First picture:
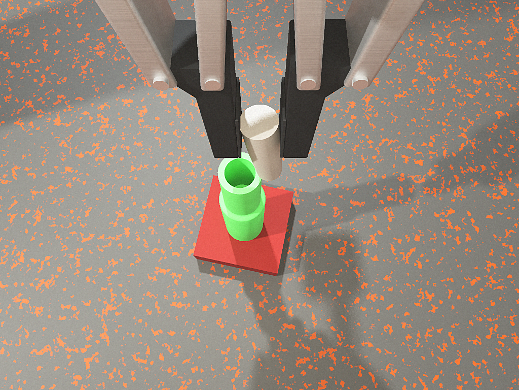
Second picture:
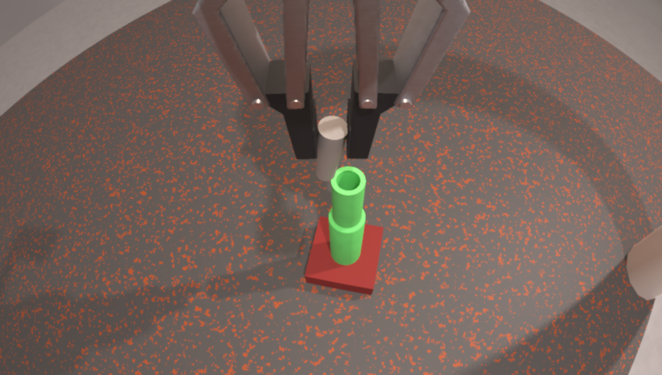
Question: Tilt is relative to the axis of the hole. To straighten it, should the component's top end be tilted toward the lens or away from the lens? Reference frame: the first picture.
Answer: Toward the lens, 5 degrees.
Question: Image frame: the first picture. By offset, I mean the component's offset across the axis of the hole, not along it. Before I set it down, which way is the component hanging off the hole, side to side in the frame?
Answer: Right
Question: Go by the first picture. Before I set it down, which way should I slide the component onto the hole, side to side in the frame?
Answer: Left
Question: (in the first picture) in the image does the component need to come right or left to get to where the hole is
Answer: left
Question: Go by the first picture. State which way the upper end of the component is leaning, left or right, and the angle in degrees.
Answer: Left, 7 degrees
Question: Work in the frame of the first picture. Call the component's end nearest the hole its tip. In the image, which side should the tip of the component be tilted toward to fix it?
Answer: Left
